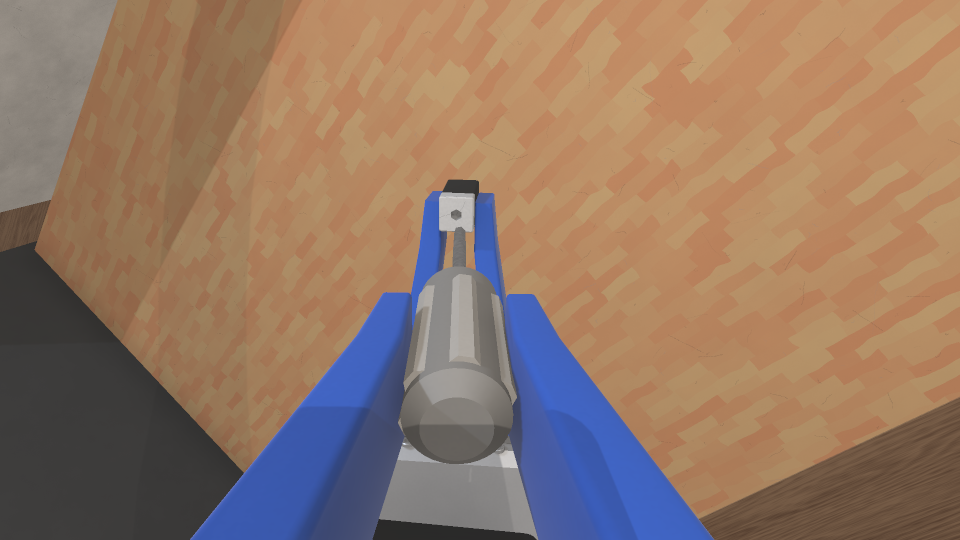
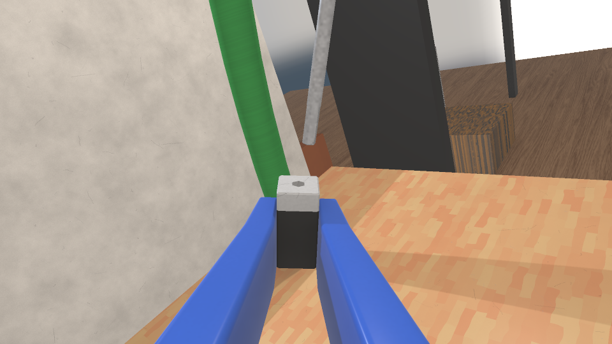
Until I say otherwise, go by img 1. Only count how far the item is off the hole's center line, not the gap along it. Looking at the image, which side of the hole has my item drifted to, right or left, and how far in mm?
Right, 3 mm

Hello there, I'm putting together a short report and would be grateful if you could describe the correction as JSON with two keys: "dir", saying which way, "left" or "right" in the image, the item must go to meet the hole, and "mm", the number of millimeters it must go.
{"dir": "left", "mm": 3}

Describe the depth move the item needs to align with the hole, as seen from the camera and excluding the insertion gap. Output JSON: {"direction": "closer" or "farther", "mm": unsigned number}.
{"direction": "closer", "mm": 1}

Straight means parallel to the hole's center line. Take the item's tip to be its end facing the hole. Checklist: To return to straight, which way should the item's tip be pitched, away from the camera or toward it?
The tip should be pitched 3.5° toward the camera.

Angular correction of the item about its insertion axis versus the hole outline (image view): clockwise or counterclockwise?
counterclockwise

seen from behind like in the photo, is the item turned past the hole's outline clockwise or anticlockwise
clockwise

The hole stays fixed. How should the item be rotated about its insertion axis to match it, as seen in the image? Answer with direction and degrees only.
counterclockwise 15.4 degrees

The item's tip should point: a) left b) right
b
